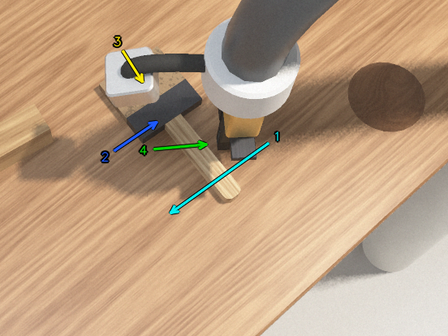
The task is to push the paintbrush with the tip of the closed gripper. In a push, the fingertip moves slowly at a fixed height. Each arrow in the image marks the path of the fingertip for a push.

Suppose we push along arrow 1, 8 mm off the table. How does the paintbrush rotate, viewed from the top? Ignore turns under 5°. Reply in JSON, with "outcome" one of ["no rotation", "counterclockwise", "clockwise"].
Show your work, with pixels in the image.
The push goes from (268, 143) to (171, 212).
In the image, it goes mostly left.
The center of mass is at (166, 113).
The push's line passes below the center of mass.
Pushing left, below the center of mass, turns it clockwise.
Answer: {"outcome": "clockwise"}
